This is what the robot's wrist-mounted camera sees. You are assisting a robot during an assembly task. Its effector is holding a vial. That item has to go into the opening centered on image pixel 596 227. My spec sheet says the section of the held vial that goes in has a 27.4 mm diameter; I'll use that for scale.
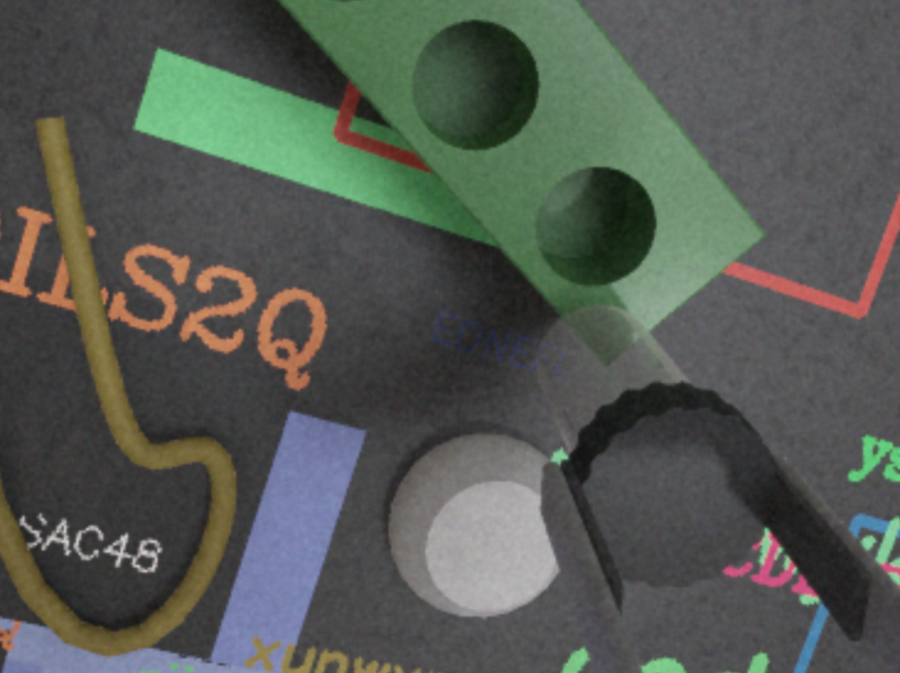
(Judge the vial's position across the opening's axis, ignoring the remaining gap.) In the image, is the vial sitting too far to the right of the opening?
No

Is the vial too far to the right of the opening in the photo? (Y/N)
N

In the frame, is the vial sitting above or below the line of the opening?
Below

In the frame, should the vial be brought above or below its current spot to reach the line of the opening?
Above

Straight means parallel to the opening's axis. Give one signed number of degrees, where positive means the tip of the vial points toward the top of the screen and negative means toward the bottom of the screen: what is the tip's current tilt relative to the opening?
2
